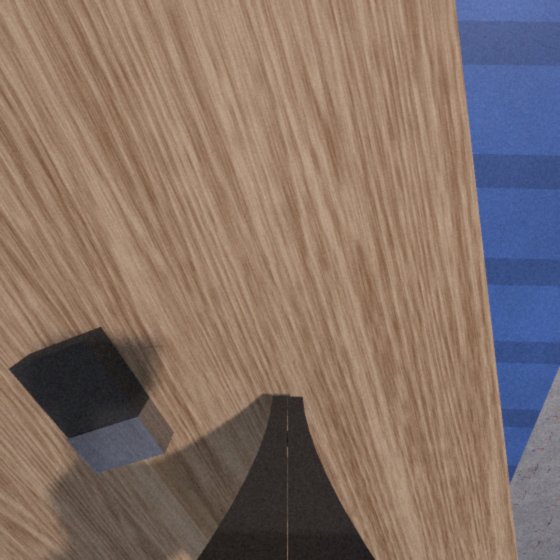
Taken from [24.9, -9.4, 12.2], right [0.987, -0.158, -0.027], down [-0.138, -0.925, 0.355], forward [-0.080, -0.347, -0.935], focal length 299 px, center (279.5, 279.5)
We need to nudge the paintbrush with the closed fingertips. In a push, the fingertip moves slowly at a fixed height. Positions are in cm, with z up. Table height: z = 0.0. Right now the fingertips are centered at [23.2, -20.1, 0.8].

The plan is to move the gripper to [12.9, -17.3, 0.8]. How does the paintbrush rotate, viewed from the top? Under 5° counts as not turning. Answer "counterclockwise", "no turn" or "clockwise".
counterclockwise
